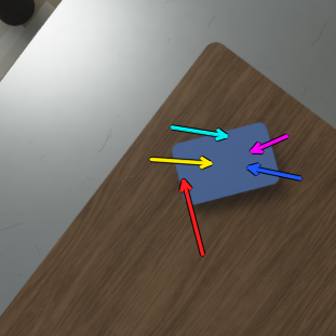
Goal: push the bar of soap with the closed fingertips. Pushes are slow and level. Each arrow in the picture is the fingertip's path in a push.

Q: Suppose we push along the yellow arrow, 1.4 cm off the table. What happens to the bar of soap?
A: It slides along with almost no turn.
